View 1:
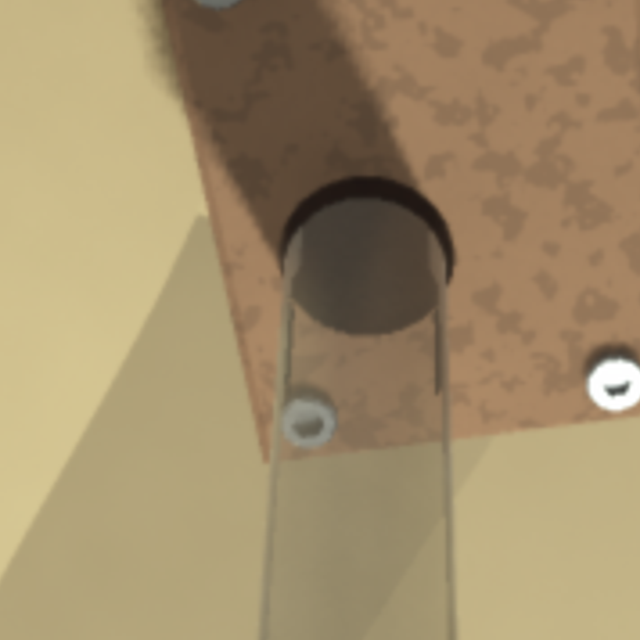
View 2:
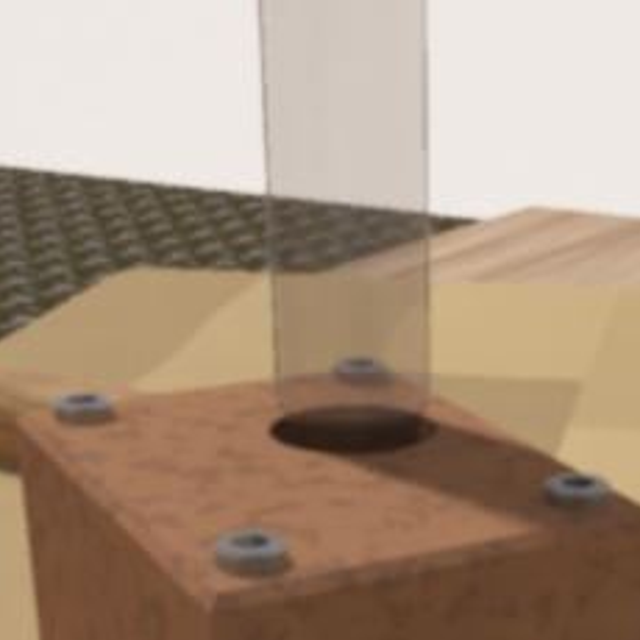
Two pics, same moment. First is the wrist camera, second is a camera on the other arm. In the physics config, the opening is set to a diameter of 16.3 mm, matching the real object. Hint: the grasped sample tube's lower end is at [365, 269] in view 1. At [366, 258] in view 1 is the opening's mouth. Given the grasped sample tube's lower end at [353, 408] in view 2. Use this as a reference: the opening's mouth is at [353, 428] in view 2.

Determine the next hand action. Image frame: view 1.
It's lined up and straight, so push it straight in.
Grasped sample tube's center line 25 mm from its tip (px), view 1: [362, 416]
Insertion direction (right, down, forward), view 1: [0.00, -0.69, 0.73]
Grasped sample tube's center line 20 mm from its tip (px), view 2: [347, 197]
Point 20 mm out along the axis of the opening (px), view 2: [347, 219]
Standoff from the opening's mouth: 2.0 mm
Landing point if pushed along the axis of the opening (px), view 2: [354, 428]
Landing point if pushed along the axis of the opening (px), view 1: [365, 258]
